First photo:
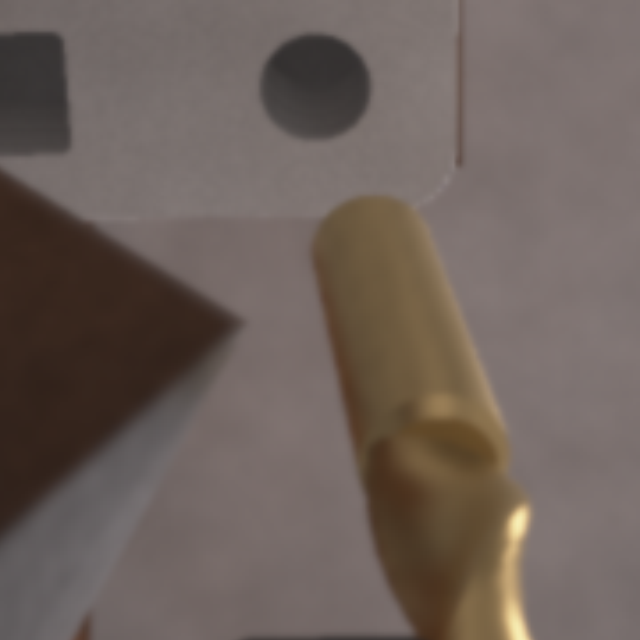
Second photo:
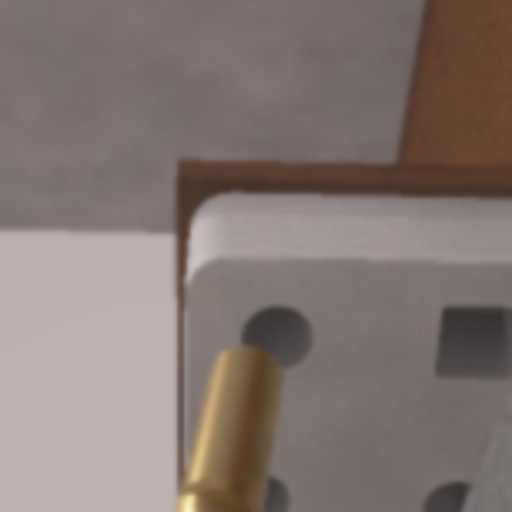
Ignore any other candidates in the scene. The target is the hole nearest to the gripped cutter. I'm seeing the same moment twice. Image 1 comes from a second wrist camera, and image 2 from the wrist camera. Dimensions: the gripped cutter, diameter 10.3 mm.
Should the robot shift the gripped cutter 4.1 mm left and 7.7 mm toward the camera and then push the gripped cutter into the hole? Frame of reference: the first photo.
Not yet. Tilt the gripped cutter's back end 5° left and 4° toward the camera, pivoting on its leading end. Then make that move, and guide it straight in.
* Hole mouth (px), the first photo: x=315, y=87
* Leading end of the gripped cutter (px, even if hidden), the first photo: x=369, y=244
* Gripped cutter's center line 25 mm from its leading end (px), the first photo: x=413, y=393
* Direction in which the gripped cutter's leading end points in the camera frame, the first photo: [-0.13, -0.36, 0.92]
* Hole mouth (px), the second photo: x=277, y=338
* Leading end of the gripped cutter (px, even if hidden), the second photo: x=247, y=376
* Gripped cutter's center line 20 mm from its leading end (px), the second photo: x=231, y=452
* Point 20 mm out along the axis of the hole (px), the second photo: x=277, y=412
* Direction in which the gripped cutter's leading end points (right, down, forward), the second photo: [0.13, -0.60, 0.78]
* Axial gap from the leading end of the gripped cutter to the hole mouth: 22.8 mm
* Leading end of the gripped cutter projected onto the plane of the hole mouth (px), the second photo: x=249, y=293
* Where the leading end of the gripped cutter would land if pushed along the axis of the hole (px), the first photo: x=361, y=159
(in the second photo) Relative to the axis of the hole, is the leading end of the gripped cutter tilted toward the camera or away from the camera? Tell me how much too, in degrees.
Away, 4°
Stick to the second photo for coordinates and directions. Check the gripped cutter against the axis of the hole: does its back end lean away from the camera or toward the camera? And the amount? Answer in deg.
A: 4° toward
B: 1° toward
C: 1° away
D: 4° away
A
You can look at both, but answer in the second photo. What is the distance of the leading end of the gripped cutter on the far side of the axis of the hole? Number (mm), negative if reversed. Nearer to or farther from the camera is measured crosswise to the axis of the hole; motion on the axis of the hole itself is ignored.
-7.6
